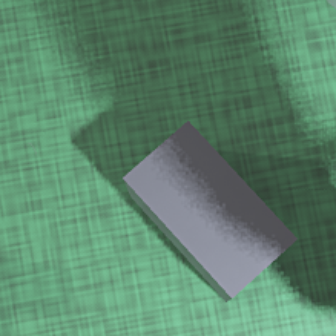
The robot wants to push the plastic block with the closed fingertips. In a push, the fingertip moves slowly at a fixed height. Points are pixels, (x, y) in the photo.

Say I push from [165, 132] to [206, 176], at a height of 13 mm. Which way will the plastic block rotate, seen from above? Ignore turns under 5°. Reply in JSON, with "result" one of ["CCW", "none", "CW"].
{"result": "CW"}
